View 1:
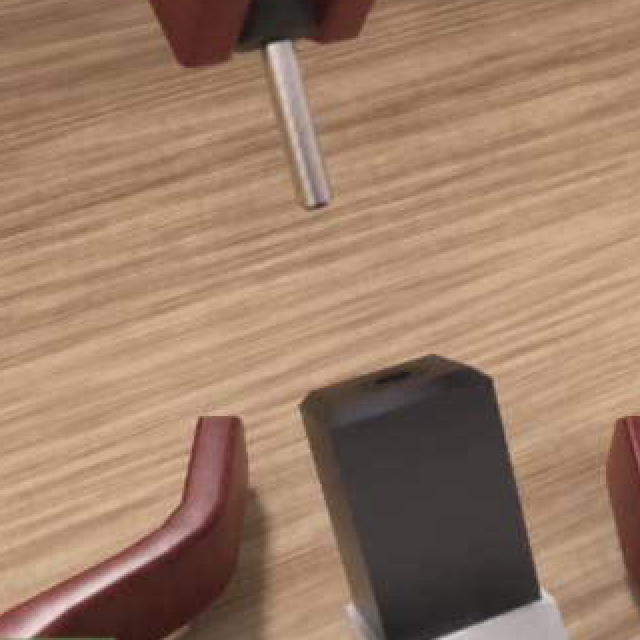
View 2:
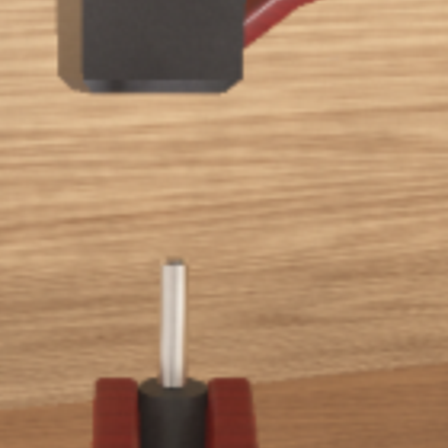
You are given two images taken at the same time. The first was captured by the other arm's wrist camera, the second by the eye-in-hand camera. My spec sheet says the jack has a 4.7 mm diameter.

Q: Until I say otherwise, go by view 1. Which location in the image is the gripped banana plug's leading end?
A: (317, 208)

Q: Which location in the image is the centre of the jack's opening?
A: (393, 378)

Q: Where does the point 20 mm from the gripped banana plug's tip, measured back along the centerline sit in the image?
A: (268, 20)

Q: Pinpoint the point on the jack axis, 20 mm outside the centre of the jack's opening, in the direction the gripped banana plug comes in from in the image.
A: (350, 210)

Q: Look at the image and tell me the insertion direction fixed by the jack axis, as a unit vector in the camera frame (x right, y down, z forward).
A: [0.24, 0.94, 0.24]

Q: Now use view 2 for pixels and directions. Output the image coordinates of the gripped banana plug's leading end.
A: (174, 258)

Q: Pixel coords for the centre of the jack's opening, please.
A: (144, 92)

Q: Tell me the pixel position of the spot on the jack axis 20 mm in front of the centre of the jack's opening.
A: (143, 249)

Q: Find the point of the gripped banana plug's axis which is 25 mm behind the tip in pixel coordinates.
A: (172, 433)

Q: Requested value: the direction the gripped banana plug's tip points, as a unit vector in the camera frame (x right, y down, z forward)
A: [0.00, -0.95, -0.32]

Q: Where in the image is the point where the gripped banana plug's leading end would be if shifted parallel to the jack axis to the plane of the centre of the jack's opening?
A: (177, 92)

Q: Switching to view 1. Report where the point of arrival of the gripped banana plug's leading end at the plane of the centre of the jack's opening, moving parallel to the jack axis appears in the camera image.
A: (365, 389)

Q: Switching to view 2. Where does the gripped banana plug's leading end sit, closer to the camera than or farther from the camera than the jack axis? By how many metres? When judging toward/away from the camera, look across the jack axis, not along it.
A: 0.000 m

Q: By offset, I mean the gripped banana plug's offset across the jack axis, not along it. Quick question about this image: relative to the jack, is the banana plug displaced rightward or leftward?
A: It's displaced rightward.

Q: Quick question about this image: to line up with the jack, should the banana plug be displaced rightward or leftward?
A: It should be displaced leftward.

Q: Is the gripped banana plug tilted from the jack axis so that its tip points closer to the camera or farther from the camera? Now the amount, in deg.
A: 0°
